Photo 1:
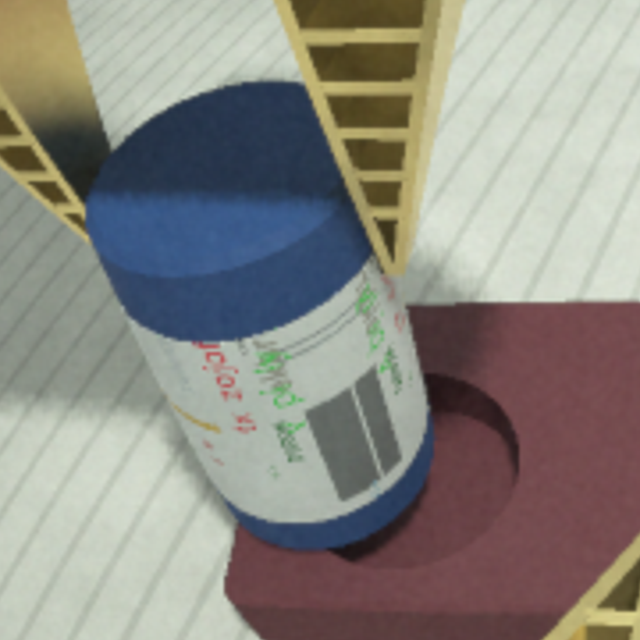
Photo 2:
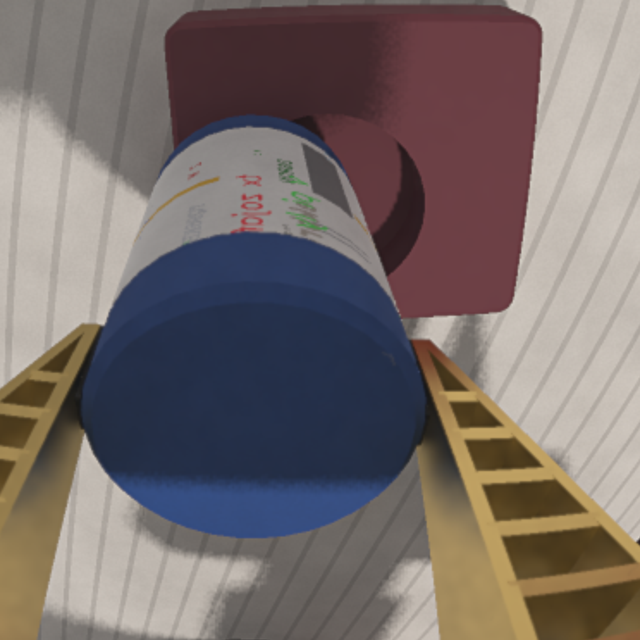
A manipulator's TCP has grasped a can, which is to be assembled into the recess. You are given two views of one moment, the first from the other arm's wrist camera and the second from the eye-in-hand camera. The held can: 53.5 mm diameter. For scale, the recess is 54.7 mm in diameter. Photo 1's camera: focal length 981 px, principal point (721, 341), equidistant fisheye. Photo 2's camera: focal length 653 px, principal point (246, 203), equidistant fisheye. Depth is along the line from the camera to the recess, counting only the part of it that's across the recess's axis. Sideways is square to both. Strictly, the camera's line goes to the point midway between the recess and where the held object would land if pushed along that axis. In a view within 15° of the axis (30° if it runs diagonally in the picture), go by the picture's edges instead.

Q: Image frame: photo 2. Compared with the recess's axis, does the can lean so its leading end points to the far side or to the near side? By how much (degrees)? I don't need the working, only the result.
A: far side, 1 deg
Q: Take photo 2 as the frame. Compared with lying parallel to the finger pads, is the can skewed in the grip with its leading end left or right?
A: left
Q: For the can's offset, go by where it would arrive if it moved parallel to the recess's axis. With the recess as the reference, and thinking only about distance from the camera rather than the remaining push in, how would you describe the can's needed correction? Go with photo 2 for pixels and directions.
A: Further from the camera
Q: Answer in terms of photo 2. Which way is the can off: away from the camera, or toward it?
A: toward
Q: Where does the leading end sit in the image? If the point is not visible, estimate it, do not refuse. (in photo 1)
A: (325, 455)
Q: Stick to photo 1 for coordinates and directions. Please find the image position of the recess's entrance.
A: (403, 464)
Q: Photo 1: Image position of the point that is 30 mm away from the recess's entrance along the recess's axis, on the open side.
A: (374, 383)
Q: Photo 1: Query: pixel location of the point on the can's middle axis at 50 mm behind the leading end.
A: (269, 306)
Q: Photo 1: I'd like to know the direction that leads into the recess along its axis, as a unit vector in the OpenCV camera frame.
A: [-0.04, 0.66, 0.75]
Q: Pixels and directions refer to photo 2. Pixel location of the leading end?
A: (253, 210)
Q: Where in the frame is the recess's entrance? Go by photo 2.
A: (325, 212)
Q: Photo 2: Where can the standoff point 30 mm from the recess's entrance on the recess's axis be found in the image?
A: (334, 267)
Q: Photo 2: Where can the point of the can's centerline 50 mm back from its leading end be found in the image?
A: (253, 311)
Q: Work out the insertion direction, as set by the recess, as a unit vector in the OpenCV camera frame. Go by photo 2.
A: [0.04, -0.41, 0.91]
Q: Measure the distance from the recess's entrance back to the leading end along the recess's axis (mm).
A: 1.1 mm
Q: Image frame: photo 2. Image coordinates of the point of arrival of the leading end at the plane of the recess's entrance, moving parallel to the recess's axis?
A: (253, 208)
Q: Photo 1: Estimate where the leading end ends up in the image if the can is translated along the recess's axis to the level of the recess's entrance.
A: (327, 457)
